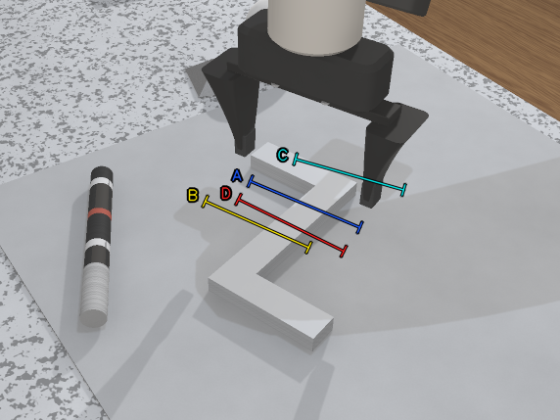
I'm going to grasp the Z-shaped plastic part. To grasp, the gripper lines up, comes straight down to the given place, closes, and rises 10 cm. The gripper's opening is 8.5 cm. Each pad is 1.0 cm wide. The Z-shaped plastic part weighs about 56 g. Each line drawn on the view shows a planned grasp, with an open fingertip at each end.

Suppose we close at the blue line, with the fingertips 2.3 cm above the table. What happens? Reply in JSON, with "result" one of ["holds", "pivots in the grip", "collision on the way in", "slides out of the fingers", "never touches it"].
{"result": "never touches it"}
